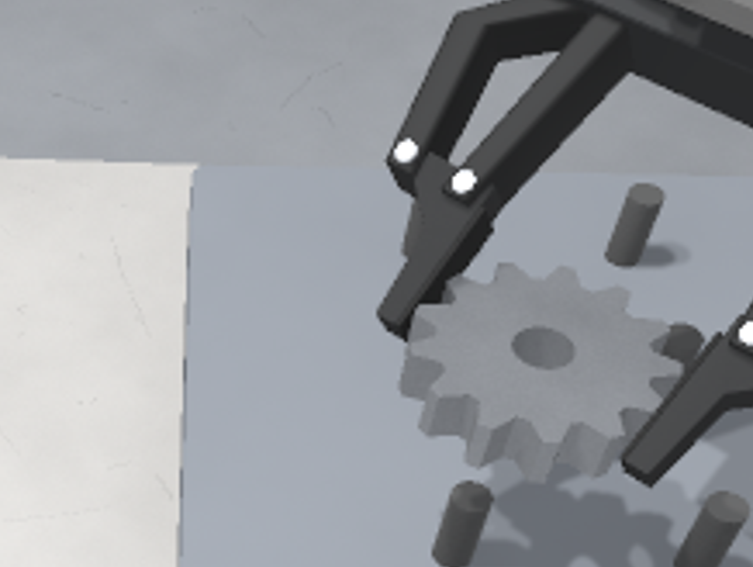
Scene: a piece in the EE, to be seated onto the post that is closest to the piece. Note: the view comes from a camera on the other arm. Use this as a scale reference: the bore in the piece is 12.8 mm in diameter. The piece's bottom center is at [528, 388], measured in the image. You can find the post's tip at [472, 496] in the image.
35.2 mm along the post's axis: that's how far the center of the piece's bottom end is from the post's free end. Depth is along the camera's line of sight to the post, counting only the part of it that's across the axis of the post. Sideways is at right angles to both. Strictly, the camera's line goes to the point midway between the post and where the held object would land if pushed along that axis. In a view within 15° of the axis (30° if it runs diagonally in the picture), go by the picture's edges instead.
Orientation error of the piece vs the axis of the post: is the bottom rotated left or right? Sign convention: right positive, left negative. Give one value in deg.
0
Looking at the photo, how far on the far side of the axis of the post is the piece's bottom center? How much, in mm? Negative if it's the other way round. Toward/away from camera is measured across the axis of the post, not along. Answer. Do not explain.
0.0
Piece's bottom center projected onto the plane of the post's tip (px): [488, 501]
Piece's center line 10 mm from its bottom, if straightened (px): [541, 352]
